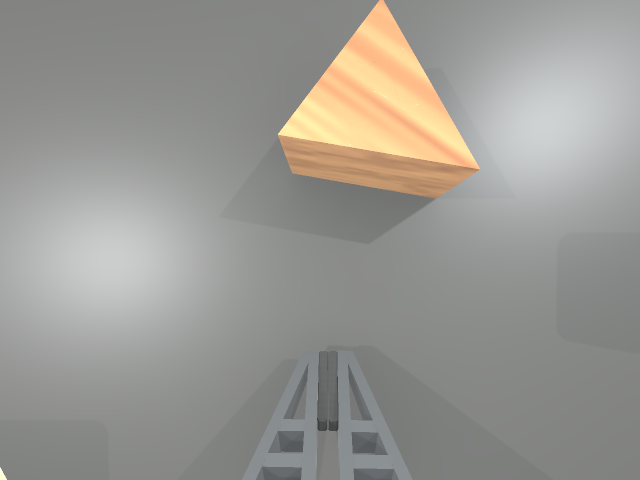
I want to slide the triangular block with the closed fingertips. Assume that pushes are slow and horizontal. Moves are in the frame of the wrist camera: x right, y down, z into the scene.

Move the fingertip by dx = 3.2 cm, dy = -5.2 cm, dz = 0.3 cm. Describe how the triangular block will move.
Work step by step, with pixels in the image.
The push goes from (328, 356) to (437, 173).
In the image, it goes mostly up.
The center of mass is at (370, 127). Projected to the push's height, it's at (367, 138).
The push's line passes right of the center of mass.
Pushing up, right of the center of mass, turns it counterclockwise.
Answer: It slides, and turns counterclockwise by about 15° (seen from above).
